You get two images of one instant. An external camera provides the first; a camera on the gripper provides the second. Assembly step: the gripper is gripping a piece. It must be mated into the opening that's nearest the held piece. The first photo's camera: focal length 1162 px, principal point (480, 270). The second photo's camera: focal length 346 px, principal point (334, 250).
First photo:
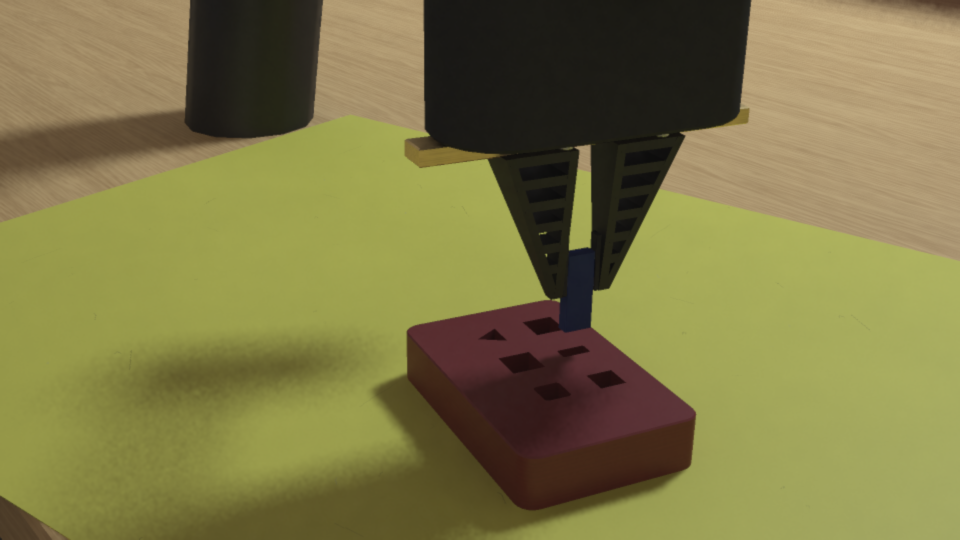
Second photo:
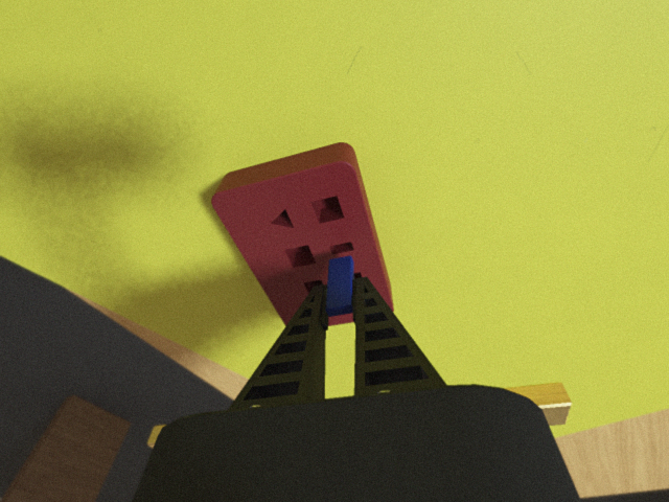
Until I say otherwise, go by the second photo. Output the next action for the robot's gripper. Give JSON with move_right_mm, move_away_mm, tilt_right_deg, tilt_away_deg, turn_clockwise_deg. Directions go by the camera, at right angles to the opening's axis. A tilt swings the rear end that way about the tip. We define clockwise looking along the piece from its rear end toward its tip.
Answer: {"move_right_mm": 0.0, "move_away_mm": 0.0, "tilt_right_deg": 0, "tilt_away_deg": 0, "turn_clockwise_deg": 0}
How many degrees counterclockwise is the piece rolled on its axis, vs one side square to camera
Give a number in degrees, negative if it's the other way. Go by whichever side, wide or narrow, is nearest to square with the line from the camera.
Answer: 17
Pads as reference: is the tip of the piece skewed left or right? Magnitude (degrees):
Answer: 0°
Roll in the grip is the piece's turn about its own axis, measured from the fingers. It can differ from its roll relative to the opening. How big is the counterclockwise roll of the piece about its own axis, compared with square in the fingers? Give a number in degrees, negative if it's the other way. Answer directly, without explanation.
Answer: 0
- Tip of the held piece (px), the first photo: (574, 327)
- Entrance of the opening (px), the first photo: (573, 351)
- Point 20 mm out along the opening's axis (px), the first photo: (576, 298)
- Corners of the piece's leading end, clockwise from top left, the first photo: (557, 327), (584, 321), (591, 327), (565, 333)
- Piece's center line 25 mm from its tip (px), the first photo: (578, 259)
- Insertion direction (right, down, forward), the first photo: [-0.01, 0.92, 0.40]
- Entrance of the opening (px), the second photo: (341, 248)
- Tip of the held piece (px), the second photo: (341, 261)
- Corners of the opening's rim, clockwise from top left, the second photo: (329, 246), (351, 241), (354, 250), (332, 254)
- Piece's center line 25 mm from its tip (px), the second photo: (340, 305)
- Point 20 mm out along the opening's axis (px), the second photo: (340, 278)
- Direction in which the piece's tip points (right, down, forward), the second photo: [0.03, -0.65, 0.76]
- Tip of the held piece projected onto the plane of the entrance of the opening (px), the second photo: (341, 248)
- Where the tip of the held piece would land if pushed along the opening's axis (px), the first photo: (573, 351)
